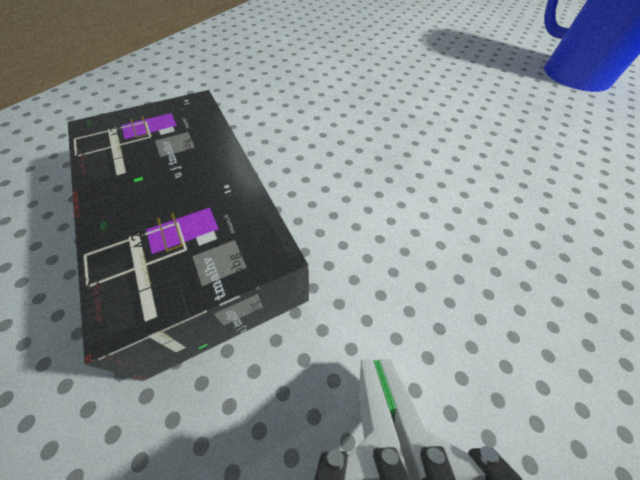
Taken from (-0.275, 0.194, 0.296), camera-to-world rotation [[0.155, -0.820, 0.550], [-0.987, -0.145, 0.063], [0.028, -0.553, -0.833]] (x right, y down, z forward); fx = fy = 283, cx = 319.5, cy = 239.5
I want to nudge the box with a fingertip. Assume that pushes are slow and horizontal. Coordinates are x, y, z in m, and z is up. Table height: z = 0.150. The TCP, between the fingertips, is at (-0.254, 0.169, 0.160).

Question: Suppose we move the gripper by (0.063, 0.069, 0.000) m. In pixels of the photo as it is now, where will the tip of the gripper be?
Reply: (261, 239)

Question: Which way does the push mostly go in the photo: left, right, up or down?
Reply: up

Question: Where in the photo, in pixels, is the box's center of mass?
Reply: (182, 207)

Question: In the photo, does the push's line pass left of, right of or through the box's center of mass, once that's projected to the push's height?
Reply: Right of it

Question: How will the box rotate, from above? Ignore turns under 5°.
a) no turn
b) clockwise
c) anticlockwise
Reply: c
